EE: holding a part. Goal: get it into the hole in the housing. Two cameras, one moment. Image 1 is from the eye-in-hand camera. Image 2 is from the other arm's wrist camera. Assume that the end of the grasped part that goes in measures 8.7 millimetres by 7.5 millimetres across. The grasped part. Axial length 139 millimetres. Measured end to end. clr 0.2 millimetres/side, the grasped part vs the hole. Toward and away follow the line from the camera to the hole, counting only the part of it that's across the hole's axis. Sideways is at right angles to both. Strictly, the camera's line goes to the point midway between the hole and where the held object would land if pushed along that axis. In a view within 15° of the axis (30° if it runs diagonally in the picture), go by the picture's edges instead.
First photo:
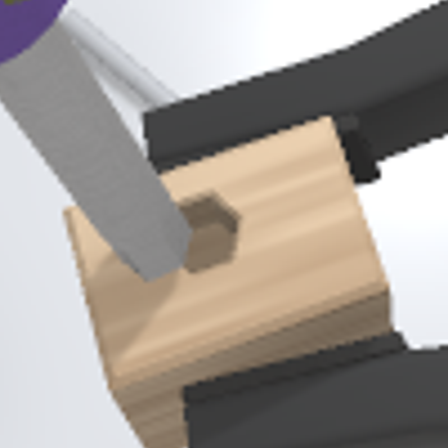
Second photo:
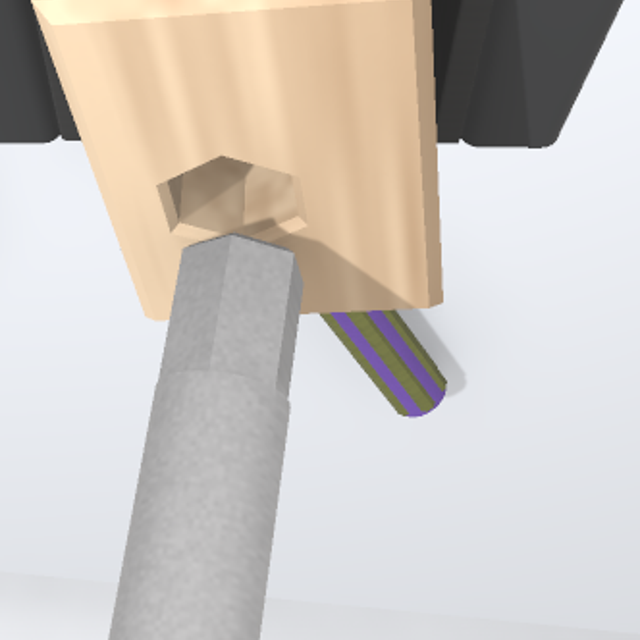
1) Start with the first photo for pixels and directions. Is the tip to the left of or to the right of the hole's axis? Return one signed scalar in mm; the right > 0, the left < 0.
-5

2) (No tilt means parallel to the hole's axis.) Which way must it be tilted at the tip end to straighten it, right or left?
left

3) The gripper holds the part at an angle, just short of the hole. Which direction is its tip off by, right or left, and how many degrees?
Right, 6 degrees

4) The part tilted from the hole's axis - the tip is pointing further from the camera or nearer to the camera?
nearer

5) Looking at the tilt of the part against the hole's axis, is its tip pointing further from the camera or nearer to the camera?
nearer

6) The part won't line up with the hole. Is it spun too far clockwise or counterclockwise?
It's spun 2° too far counterclockwise.

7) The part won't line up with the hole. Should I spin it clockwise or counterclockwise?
Spin it 2° clockwise.
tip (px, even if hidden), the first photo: [157, 246]
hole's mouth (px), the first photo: [200, 233]
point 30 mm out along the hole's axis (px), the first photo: [169, 143]
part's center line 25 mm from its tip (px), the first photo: [95, 156]
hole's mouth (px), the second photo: [233, 206]
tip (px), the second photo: [244, 259]
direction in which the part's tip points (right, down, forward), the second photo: [0.14, -0.86, 0.50]
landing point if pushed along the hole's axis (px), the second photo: [245, 249]
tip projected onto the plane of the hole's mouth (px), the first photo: [158, 248]

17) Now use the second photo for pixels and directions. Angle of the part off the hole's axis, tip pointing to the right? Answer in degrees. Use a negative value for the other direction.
6

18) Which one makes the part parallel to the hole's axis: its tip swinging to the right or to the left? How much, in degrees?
6 deg left
